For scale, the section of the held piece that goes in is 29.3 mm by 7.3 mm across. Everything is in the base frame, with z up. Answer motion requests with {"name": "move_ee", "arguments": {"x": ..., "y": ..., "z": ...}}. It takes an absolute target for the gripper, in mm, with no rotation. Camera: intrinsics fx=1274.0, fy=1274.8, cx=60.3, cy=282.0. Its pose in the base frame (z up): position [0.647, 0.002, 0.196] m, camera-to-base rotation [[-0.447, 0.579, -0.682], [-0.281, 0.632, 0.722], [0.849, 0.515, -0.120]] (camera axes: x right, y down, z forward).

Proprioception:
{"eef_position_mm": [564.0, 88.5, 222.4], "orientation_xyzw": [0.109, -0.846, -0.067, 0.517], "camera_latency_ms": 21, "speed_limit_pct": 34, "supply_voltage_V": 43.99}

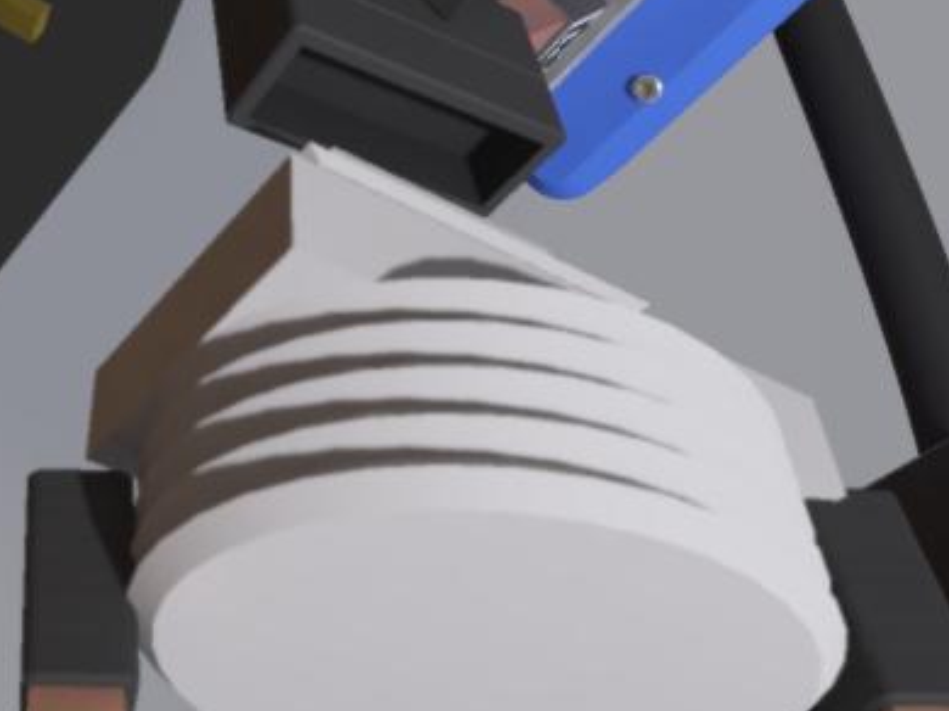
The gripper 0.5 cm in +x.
{"name": "move_ee", "arguments": {"x": 569.0, "y": 88.5, "z": 222.4}}
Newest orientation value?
[0.109, -0.846, -0.067, 0.517]
